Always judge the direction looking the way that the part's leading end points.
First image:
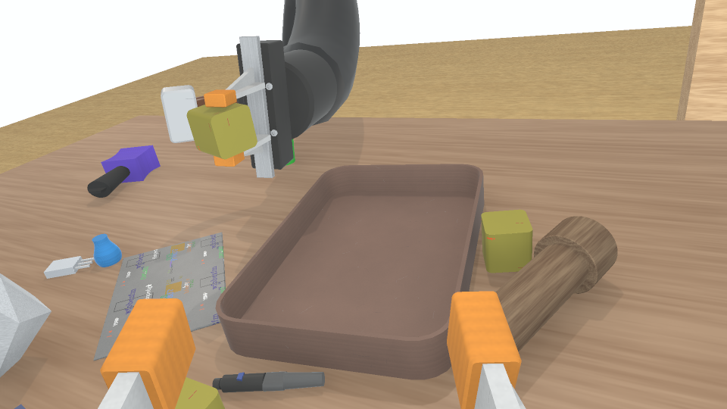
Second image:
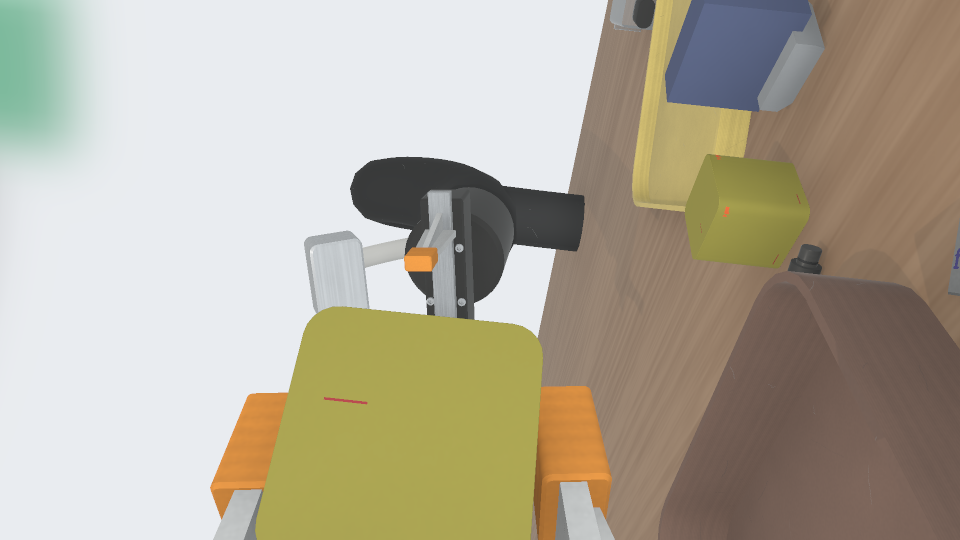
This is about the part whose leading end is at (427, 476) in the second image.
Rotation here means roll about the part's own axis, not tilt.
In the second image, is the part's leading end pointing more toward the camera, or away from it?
away
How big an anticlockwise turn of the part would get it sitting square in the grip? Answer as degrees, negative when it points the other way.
8
